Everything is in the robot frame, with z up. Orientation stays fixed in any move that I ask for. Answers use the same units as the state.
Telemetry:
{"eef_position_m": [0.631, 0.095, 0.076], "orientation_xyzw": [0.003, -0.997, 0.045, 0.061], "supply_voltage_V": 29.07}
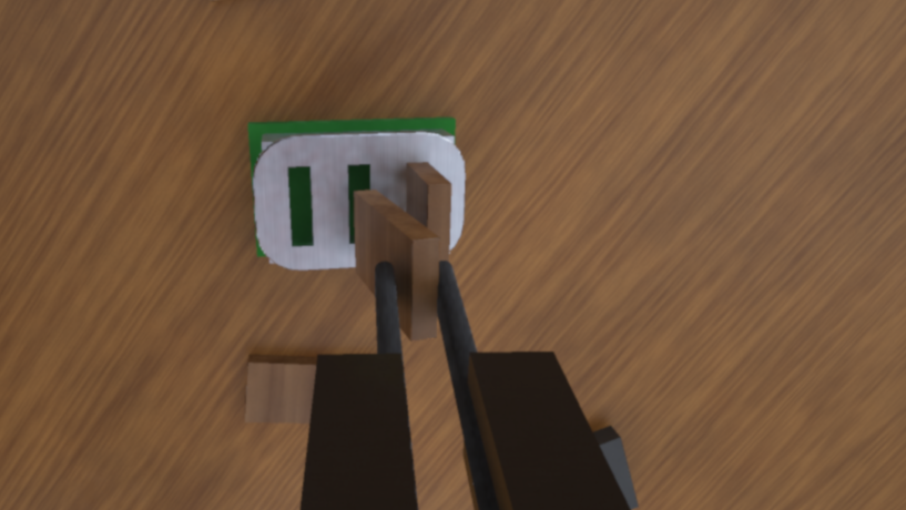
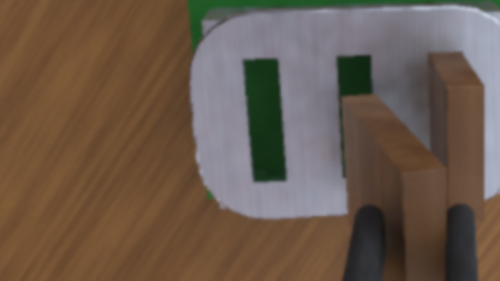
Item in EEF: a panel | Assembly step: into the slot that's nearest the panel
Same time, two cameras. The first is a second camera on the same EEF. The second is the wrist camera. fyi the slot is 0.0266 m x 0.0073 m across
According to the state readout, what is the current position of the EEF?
[0.631, 0.095, 0.076]
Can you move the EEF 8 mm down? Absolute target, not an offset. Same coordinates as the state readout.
[0.631, 0.095, 0.068]
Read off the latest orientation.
[0.003, -0.997, 0.045, 0.061]
